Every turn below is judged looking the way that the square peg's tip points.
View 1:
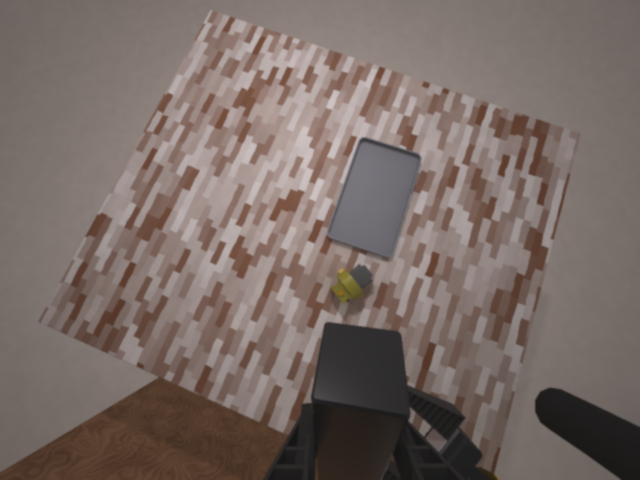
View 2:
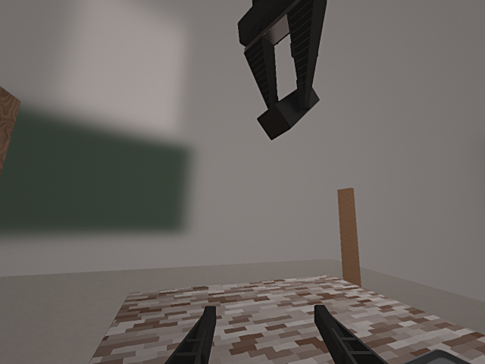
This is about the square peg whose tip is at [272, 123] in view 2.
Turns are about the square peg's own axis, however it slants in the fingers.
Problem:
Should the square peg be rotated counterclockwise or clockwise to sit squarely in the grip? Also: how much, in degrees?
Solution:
counterclockwise, 10°
